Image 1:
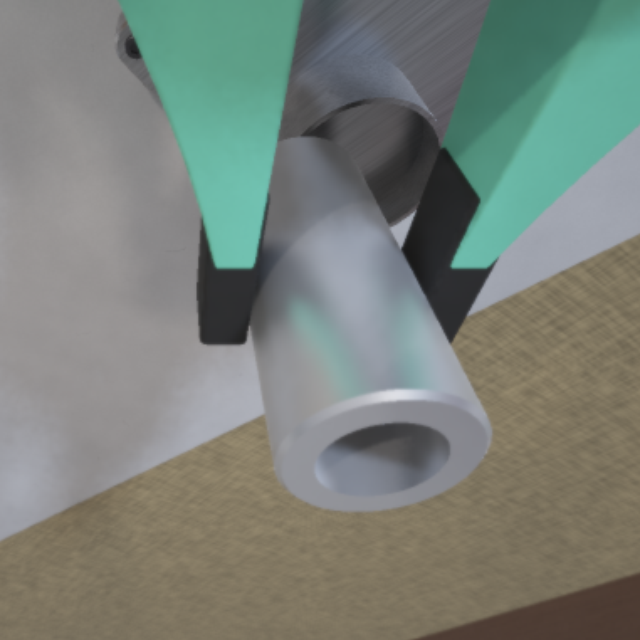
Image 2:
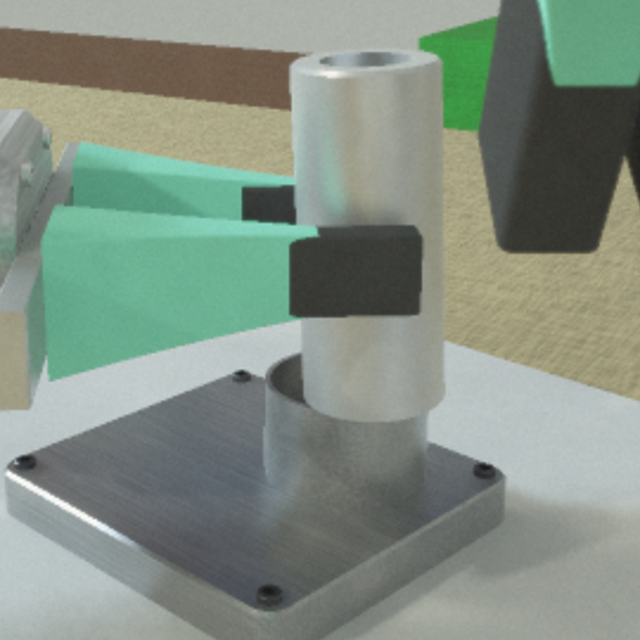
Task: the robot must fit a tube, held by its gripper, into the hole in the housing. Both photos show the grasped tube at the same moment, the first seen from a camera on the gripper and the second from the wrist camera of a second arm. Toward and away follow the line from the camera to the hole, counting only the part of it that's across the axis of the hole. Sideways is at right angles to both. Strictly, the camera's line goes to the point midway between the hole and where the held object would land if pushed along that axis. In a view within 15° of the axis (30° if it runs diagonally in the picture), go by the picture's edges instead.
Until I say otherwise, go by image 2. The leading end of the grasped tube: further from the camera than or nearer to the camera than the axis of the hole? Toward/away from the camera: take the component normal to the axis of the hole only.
Nearer

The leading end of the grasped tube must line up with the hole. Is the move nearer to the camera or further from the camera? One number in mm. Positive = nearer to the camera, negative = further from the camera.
-14.9

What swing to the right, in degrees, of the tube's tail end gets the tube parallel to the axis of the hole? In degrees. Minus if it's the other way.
3

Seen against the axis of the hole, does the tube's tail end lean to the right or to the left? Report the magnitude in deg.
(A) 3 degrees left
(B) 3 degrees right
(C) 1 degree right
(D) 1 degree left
A

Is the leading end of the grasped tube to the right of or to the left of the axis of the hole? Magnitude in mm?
Right, 6.2 mm

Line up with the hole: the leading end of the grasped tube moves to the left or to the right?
Left
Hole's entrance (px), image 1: (360, 175)
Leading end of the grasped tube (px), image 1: (294, 198)
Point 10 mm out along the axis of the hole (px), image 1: (371, 199)
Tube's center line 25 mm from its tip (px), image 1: (315, 261)
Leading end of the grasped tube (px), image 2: (373, 391)
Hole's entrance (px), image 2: (346, 378)
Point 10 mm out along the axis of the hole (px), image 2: (347, 338)
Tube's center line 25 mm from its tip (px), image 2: (371, 284)
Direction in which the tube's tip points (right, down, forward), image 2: [0.05, 0.96, 0.27]
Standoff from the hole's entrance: 3.3 mm
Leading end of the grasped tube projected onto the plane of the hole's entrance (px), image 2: (373, 405)
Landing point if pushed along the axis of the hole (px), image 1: (292, 190)

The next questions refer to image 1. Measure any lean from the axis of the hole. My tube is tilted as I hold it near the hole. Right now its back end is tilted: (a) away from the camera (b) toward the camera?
b

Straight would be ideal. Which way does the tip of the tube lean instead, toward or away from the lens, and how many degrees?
Away from the lens, 2°
